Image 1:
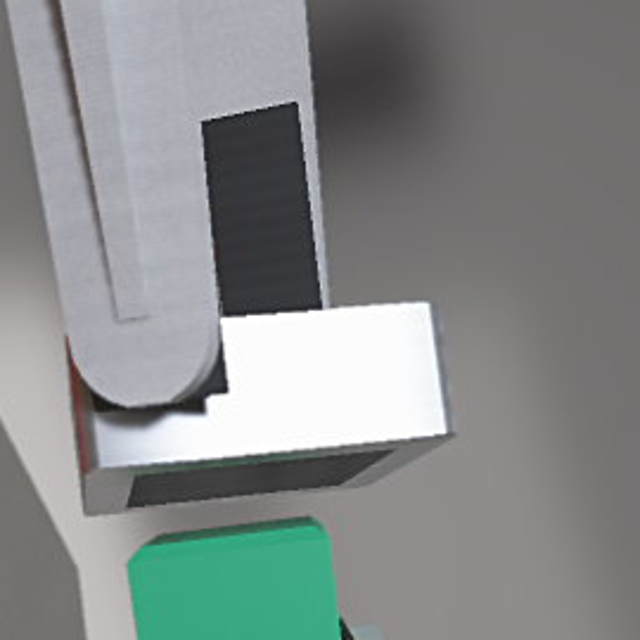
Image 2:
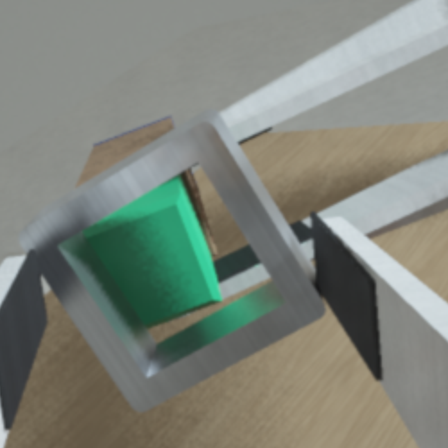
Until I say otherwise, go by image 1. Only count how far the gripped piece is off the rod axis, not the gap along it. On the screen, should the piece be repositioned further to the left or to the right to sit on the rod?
It should be repositioned further to the left.
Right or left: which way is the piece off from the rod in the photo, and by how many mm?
Right, 3 mm
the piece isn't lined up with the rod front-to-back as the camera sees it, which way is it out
forward, toward the camera
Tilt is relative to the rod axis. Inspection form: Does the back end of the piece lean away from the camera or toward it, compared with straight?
The back end leans 9° away from the camera.
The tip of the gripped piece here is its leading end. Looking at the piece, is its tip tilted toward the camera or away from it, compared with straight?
toward
